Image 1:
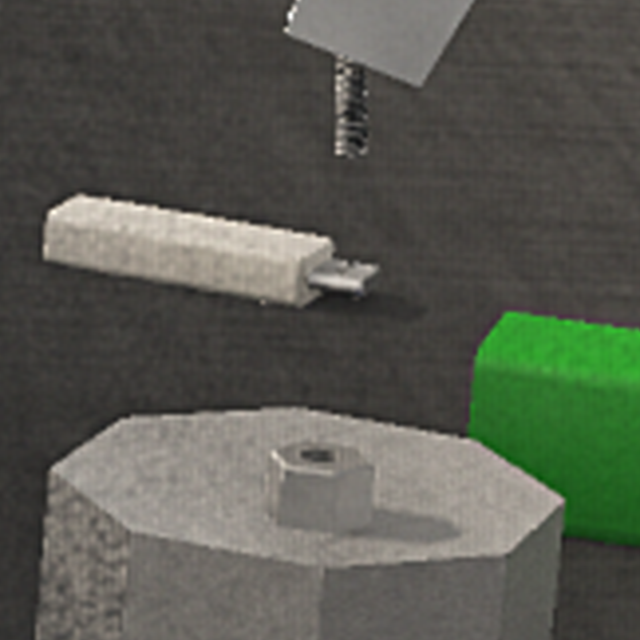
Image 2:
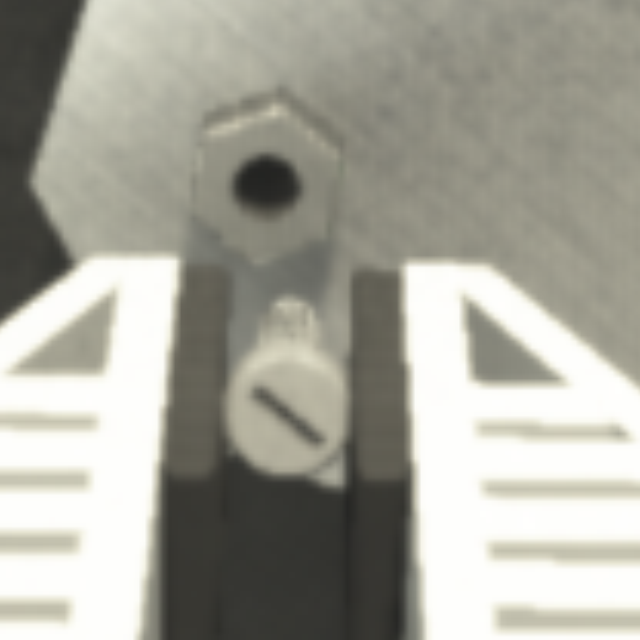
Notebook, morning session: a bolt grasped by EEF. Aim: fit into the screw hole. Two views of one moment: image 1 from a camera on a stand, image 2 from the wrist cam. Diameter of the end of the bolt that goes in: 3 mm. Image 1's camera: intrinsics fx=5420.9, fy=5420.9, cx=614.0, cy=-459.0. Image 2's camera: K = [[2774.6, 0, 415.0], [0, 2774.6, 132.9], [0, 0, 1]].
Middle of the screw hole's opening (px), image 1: [321, 456]
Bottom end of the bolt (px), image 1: [352, 152]
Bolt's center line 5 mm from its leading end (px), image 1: [352, 99]
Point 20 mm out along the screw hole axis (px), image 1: [341, 248]
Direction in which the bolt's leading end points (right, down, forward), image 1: [-0.01, 0.99, 0.13]
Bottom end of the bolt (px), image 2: [289, 327]
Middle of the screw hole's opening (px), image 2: [266, 187]
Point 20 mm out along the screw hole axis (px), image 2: [261, 277]
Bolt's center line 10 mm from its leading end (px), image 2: [288, 369]
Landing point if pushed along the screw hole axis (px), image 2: [292, 190]
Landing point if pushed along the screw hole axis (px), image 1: [324, 451]
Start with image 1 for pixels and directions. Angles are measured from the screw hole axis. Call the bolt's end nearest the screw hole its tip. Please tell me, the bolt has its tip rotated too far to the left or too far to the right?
Too far to the right.
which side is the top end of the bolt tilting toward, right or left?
left
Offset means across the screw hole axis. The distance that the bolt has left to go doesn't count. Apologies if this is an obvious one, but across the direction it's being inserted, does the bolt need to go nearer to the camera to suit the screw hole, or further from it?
nearer
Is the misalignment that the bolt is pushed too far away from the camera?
Yes
